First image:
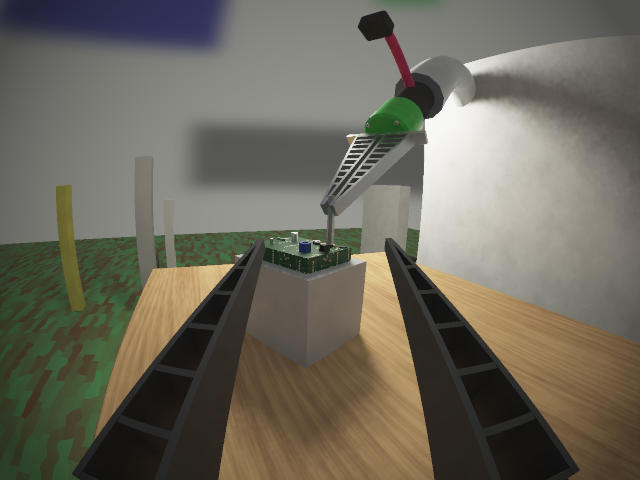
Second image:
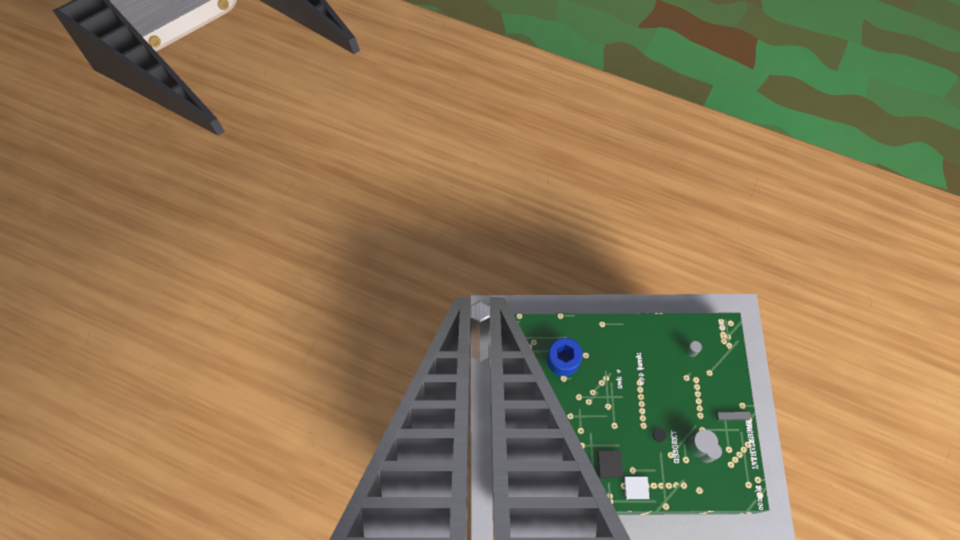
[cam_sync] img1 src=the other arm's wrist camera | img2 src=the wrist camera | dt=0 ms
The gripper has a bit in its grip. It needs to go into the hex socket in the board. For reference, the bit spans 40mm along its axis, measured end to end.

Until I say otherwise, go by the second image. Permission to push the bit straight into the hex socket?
No. Move the bit 26.8 mm right and 6.1 mm away from the camera. Then guide it straight in.
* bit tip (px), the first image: (329, 244)
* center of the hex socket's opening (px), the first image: (305, 242)
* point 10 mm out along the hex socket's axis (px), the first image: (305, 231)
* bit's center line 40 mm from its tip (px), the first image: (331, 196)
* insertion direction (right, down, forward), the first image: [-0.04, 0.98, 0.18]
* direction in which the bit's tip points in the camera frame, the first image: [-0.04, 0.98, 0.18]
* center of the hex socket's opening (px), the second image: (565, 353)
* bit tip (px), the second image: (479, 352)
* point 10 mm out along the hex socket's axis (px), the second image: (569, 344)
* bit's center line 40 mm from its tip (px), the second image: (480, 311)
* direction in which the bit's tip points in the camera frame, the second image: [0.00, 0.38, 0.92]
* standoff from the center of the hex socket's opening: 2.5 mm
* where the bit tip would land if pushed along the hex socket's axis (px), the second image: (479, 355)
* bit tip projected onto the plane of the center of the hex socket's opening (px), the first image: (329, 247)
